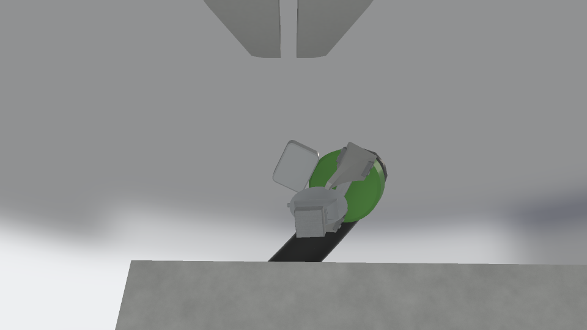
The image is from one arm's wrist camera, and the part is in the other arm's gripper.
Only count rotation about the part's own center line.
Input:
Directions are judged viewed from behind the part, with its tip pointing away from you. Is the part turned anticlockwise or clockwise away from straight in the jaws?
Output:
Clockwise
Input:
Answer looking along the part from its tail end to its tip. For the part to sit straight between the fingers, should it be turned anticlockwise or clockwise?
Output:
Anticlockwise
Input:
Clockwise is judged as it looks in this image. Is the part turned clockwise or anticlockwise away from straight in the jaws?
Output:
Anticlockwise
